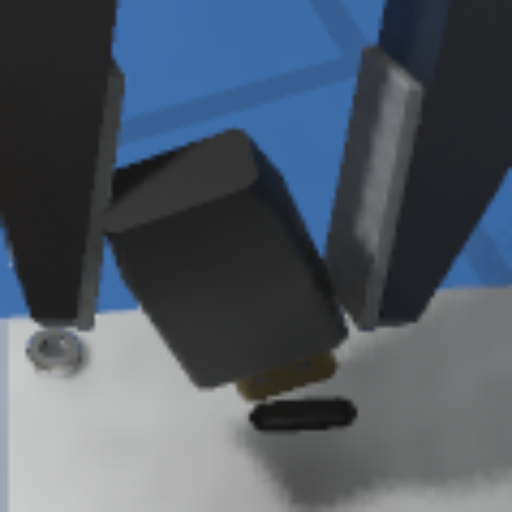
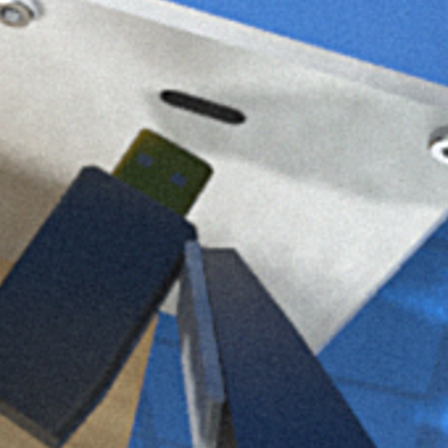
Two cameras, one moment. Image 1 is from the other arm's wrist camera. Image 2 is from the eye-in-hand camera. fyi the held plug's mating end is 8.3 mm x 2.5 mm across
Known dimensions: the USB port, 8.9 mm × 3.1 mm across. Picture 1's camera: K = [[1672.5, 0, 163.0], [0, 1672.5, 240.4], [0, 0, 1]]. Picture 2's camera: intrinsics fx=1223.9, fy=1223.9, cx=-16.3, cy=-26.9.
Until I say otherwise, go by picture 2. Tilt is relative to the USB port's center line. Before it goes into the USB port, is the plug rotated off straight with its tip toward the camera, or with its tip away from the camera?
It's rotated with its tip toward the camera.

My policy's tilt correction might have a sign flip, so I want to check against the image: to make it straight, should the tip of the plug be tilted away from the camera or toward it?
The tip should be tilted away from the camera.

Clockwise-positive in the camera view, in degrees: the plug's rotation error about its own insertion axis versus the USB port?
-6°

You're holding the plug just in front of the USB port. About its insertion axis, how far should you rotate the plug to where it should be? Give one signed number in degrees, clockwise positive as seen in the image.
+6°

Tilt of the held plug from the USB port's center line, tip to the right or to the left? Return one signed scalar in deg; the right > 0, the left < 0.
17

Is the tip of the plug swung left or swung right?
It's swung right.

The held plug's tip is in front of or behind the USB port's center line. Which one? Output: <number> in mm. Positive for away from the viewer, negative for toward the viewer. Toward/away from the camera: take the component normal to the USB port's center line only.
0
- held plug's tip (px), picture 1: [289, 378]
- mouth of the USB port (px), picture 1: [303, 414]
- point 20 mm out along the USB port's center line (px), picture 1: [313, 268]
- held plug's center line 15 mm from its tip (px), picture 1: [237, 288]
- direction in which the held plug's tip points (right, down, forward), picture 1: [0.31, 0.51, 0.80]
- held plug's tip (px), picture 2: [177, 149]
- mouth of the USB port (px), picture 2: [202, 107]
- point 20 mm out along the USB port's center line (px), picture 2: [159, 289]
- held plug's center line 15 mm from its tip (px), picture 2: [96, 272]
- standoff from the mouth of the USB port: 6 mm
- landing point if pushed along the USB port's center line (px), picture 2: [189, 102]
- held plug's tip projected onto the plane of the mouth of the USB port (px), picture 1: [287, 416]

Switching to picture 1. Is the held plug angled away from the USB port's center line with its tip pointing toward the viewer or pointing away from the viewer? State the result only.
away

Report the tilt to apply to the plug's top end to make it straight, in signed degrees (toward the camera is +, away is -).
-8°
